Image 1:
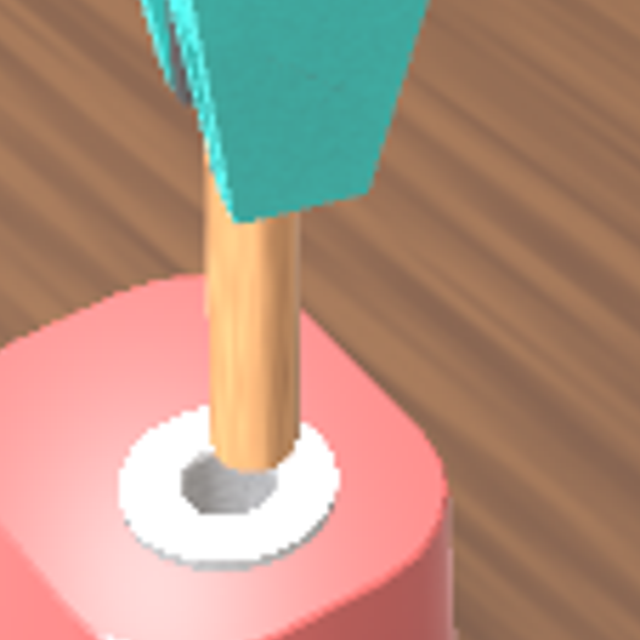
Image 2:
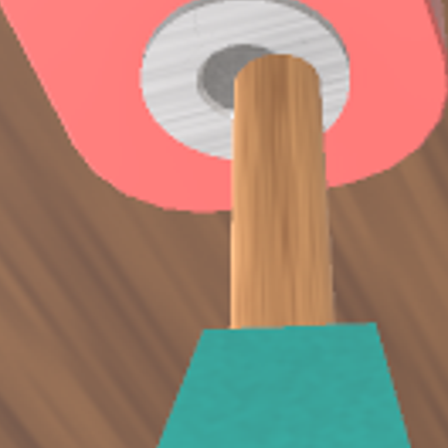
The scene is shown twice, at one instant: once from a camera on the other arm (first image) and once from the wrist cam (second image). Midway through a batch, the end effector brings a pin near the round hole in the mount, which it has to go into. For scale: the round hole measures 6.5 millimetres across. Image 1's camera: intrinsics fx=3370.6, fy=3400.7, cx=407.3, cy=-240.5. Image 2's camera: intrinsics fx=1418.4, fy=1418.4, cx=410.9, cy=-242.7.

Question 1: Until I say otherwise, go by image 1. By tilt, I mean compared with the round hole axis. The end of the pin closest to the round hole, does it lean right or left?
It leans left.

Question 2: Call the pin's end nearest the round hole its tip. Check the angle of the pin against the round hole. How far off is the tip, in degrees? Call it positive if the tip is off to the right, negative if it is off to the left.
-3°

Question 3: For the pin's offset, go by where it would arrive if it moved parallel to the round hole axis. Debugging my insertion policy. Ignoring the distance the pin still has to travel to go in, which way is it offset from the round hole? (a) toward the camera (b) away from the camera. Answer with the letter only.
b

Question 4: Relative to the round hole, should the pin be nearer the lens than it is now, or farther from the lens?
Nearer
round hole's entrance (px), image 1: [228, 481]
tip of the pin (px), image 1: [254, 444]
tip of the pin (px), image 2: [277, 83]
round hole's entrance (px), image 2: [245, 82]
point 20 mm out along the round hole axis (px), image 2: [229, 299]
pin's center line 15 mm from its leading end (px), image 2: [281, 244]
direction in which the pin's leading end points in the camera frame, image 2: [-0.10, -0.49, 0.87]
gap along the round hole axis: 2 mm
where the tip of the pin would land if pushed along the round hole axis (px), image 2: [278, 68]
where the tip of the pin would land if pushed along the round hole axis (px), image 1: [256, 461]
